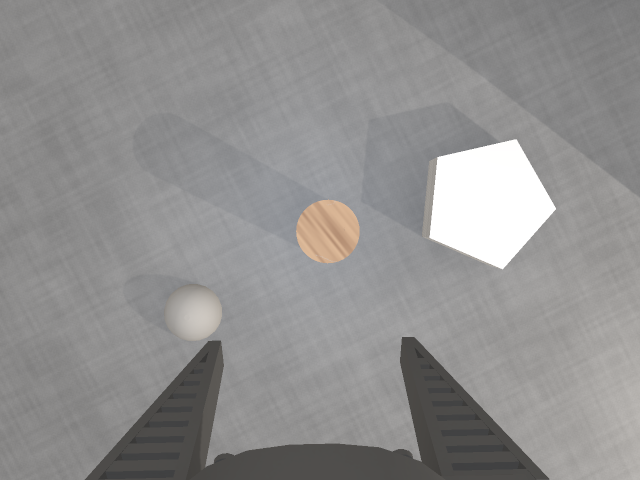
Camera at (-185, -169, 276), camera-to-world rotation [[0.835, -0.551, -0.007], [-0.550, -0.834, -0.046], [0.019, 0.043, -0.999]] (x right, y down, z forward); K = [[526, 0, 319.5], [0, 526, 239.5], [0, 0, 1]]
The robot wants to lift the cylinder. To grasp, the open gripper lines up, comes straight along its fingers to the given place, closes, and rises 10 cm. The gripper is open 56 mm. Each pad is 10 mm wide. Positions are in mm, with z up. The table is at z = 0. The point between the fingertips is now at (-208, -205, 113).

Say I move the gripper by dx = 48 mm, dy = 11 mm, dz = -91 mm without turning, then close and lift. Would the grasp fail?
Yes

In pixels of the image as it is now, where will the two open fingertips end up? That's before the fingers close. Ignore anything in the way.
(323, 230) and (438, 228)
